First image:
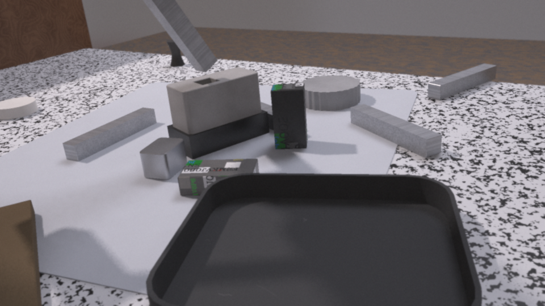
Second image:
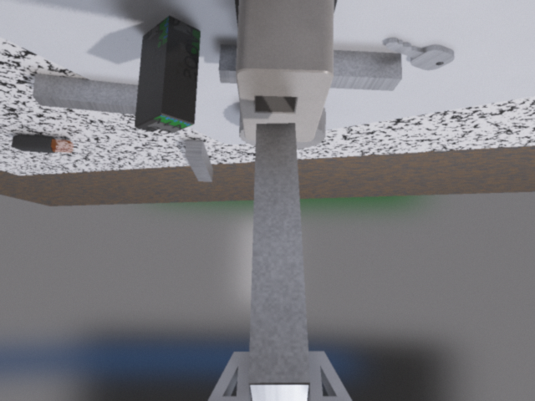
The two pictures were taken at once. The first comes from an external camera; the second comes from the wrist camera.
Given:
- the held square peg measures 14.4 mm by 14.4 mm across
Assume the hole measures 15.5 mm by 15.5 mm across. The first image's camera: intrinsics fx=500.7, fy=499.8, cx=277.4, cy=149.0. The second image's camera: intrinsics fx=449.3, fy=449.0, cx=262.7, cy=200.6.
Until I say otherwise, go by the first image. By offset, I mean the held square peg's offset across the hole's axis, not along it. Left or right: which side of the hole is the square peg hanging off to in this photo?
right
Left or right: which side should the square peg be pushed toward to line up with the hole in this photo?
left
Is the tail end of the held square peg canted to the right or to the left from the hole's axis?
Left
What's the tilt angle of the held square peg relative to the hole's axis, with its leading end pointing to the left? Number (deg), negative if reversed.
-26.4
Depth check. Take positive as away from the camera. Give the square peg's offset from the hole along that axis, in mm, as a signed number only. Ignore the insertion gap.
+2.0
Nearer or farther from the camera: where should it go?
nearer
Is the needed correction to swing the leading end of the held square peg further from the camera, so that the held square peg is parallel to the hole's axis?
No
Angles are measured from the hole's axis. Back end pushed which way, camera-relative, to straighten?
Away from the camera.
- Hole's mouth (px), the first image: [206, 81]
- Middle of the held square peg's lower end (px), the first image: [207, 65]
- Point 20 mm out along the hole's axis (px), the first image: [203, 56]
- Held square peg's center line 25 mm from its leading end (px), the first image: [188, 40]
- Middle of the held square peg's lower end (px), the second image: [275, 137]
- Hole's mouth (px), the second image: [275, 105]
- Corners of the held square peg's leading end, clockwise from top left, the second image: [256, 122], [295, 122], [294, 150], [257, 151]
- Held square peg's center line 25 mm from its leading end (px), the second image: [276, 185]
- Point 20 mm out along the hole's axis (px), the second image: [273, 156]
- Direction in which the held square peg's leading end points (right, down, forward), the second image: [0.01, -0.76, 0.65]
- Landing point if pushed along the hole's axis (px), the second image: [276, 108]
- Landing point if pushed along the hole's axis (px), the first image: [208, 80]
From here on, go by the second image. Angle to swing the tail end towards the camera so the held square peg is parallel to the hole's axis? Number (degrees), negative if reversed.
-29.7
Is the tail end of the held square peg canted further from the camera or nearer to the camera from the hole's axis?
Nearer
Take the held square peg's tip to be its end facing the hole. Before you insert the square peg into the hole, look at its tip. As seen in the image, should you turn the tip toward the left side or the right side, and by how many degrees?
The right side, 1.6 degrees
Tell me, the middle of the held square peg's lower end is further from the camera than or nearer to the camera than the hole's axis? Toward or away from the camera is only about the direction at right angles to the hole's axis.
Further
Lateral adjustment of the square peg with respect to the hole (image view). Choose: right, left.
Left
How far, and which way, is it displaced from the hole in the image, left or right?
0.7 mm right
